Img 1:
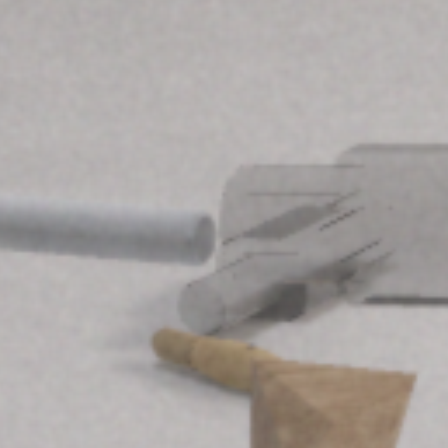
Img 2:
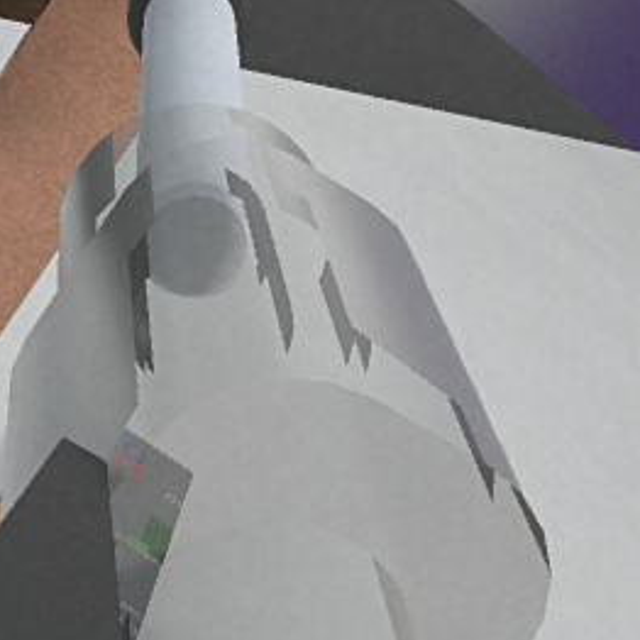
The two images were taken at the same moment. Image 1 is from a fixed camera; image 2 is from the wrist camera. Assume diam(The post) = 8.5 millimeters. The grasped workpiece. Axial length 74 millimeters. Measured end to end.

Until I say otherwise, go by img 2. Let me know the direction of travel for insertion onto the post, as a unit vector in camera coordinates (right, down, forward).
[-0.04, -0.37, 0.93]
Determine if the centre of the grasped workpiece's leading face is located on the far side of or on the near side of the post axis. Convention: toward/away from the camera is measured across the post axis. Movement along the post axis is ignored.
Near side
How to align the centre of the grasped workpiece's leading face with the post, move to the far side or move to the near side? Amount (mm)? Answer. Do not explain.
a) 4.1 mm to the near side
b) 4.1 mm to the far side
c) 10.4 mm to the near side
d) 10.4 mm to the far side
b
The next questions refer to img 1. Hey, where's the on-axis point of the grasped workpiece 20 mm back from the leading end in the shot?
x=367, y=224
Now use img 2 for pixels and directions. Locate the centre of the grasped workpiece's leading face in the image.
x=195, y=231
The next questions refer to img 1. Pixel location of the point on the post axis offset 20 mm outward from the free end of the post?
x=326, y=248
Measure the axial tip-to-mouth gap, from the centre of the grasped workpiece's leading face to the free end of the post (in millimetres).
7.7
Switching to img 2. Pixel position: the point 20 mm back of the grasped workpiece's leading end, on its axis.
x=216, y=359
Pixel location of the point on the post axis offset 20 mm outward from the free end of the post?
x=199, y=376
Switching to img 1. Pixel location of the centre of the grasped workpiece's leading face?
x=244, y=223
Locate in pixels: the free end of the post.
x=205, y=238
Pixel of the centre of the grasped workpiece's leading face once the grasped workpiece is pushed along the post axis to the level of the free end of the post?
x=197, y=220
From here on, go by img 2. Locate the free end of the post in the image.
x=195, y=244
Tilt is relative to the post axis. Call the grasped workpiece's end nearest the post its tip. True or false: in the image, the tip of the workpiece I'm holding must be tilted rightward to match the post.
True
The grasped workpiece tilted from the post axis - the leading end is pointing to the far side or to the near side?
Far side
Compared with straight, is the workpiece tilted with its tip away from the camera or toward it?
It's tilted with its tip away from the camera.
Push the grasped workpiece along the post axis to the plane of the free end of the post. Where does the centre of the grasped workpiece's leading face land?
x=194, y=188
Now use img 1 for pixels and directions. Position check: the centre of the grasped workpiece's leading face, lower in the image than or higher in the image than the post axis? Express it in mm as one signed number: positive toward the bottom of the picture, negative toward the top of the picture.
-2.6
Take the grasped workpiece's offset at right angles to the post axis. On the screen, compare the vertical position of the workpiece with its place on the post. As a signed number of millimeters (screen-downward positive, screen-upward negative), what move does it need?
+2.6 mm
